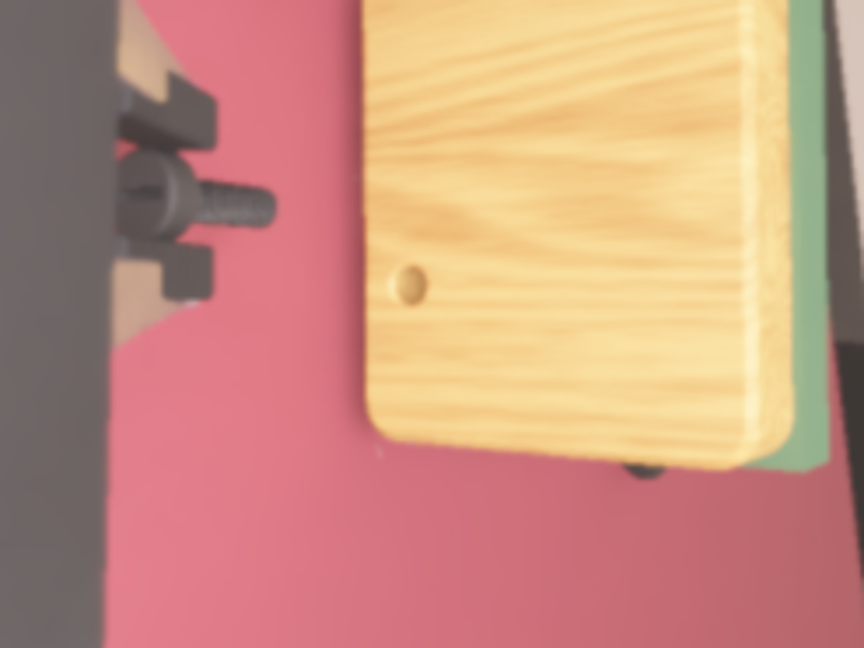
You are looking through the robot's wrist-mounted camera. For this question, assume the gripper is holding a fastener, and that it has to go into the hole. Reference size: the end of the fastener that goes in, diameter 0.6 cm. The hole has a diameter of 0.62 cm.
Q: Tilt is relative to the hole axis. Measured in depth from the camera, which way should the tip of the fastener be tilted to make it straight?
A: Toward the camera
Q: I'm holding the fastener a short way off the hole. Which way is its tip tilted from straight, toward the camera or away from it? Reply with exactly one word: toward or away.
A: away
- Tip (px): (262, 208)
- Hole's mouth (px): (408, 285)
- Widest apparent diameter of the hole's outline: 38 px
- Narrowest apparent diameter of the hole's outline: 32 px
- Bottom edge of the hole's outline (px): (407, 304)
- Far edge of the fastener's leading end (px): (245, 207)
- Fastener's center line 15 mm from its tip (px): (193, 200)
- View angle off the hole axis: 33°
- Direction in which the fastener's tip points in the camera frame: [0.61, 0.00, 0.79]
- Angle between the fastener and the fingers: 22°
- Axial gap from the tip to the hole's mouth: 38 mm
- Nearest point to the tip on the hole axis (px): (258, 282)
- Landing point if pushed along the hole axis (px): (411, 222)
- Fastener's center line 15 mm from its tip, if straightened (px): (186, 200)
